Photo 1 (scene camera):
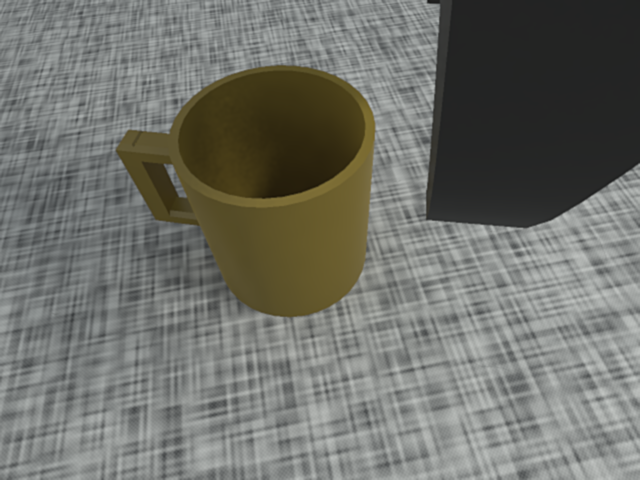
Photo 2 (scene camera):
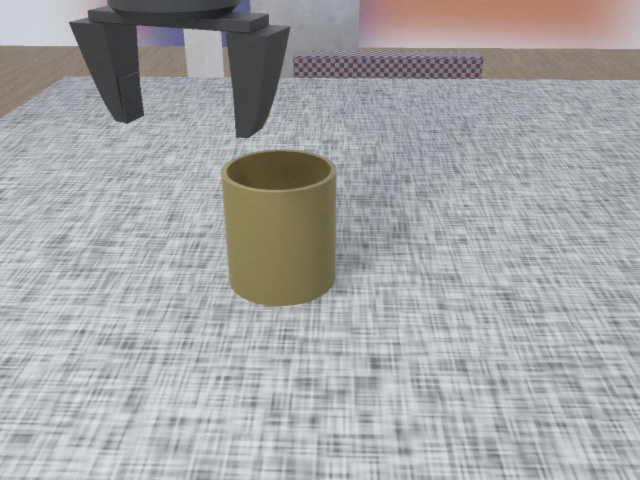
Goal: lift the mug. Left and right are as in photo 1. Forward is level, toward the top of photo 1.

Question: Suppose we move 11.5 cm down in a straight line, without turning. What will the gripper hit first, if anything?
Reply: The mug
